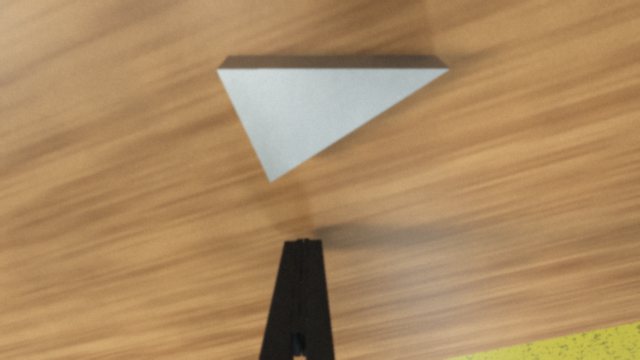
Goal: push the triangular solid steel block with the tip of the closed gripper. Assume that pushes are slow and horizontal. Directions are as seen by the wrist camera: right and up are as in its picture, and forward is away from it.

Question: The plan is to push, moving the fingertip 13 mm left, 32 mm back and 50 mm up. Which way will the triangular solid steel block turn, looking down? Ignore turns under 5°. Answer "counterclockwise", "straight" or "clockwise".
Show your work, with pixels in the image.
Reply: The push goes from (304, 249) to (250, 92).
In the image, it goes mostly up.
The center of mass is at (310, 102).
The push's line passes left of the center of mass.
Pushing up, left of the center of mass, turns it clockwise.
Answer: clockwise

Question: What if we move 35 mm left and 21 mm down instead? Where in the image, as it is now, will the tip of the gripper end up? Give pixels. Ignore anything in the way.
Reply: (207, 308)
